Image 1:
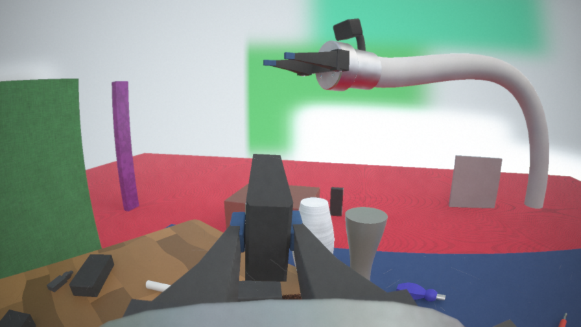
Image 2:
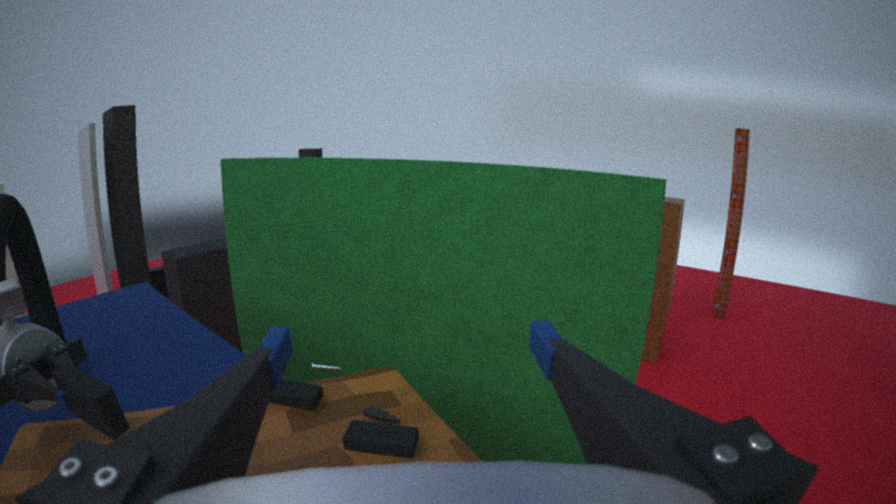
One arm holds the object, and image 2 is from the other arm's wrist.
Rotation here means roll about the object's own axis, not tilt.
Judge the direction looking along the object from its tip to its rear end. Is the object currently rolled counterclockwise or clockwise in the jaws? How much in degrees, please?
4.1° counterclockwise
